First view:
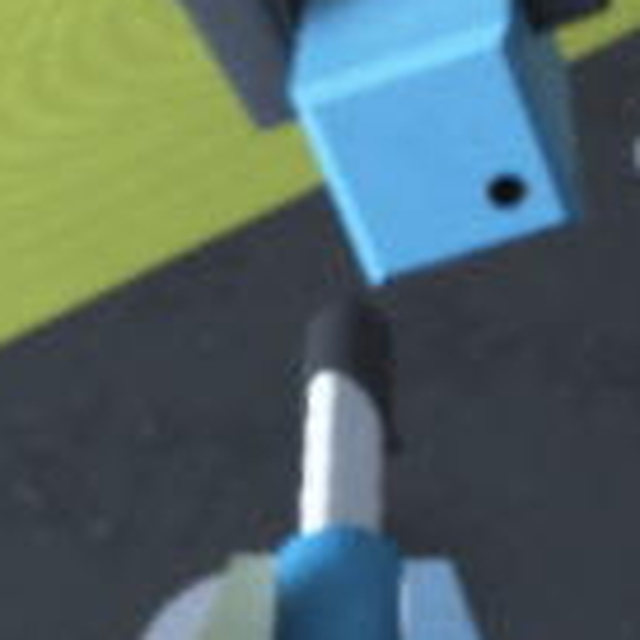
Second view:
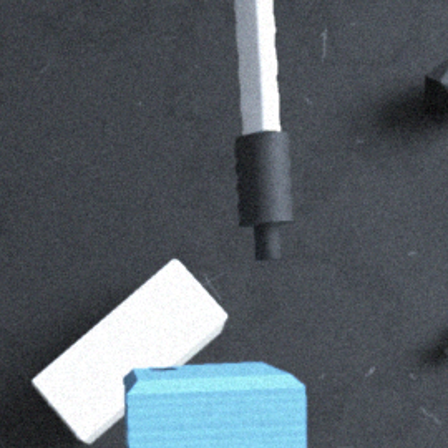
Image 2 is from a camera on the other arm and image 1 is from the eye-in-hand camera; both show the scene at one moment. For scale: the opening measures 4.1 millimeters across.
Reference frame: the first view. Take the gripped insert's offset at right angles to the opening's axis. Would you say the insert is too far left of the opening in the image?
Yes
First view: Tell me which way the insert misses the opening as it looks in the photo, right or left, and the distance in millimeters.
Left, 15 millimeters
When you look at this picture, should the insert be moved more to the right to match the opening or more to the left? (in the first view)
right
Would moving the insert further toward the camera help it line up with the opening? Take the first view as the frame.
Yes
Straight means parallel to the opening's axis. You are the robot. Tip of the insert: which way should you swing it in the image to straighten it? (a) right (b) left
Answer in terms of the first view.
a
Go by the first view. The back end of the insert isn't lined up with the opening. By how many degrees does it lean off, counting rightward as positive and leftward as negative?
+2°
